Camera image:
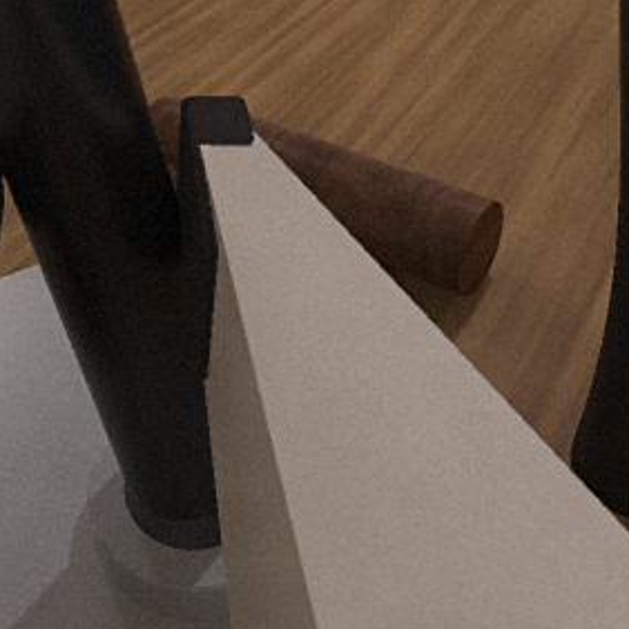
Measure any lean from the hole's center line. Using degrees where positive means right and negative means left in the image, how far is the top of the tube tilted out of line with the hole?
-9°
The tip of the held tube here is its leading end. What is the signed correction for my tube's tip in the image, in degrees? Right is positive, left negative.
-9°
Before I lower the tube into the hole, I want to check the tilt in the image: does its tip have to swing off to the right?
No
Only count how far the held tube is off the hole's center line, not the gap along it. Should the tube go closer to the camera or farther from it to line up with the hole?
Closer
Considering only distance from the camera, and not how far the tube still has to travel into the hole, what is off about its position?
It is too far from the camera
